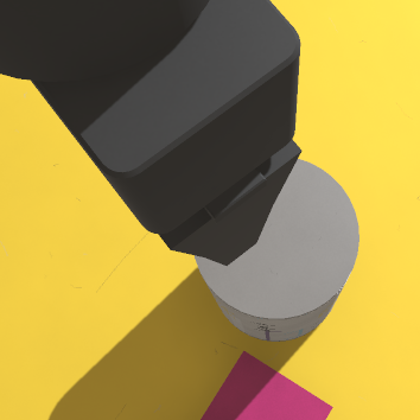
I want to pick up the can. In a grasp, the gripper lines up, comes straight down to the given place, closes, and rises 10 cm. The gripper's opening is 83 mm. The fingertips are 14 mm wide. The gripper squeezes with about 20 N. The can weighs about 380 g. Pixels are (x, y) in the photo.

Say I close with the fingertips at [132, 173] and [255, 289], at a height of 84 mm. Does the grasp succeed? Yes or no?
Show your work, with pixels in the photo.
Way in: a finger hits the can at [263, 270].
Answer: No
